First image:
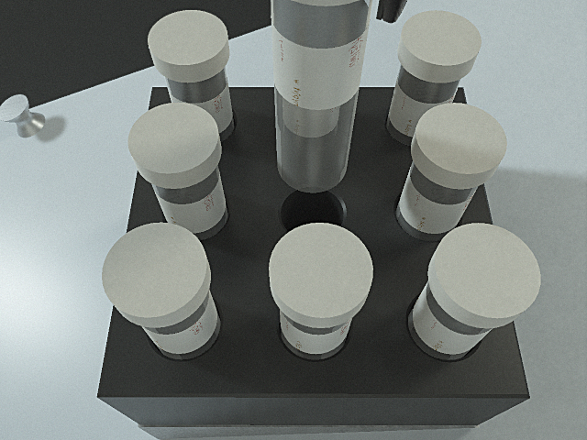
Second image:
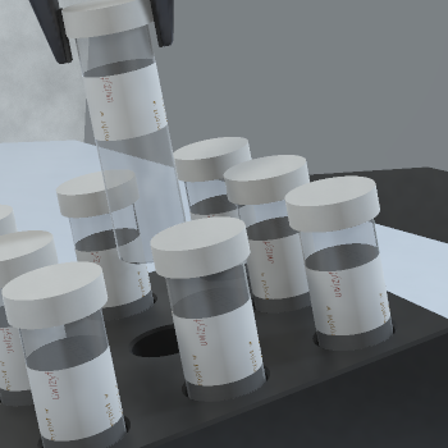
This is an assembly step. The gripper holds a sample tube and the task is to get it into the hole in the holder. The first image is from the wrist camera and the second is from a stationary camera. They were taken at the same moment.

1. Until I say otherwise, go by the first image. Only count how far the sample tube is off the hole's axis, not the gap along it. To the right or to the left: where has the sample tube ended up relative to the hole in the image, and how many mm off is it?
To the left, 1.2 mm
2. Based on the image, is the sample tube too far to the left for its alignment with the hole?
Yes
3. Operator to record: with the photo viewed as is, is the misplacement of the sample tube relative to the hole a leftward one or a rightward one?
Leftward
